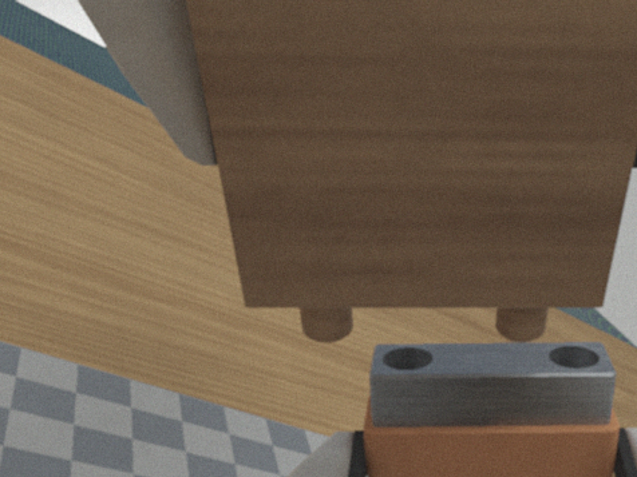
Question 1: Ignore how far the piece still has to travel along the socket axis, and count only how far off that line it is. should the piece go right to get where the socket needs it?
yes
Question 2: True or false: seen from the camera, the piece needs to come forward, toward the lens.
False
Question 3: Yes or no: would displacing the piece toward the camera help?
No
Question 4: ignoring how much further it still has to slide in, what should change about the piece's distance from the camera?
make it farther
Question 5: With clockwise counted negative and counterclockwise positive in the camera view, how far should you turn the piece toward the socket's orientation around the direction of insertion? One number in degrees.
-2.1°
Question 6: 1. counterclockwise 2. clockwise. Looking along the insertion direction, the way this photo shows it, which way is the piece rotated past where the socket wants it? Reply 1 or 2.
1
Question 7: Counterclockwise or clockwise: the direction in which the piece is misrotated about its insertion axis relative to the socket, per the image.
counterclockwise
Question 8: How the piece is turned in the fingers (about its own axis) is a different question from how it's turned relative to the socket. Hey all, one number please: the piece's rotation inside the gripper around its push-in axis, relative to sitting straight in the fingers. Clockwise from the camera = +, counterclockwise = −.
-5.0°
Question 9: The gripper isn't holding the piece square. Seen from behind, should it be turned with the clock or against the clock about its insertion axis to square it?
It should be turned with the clock.
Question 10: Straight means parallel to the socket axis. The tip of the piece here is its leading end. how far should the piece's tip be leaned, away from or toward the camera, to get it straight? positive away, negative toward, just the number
-12.3°
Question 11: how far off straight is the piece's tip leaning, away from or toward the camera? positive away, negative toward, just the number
+12.3°
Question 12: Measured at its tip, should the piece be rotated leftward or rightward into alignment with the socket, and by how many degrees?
Rightward, 2.3°
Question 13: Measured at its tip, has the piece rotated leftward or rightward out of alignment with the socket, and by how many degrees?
Leftward, 2.3°
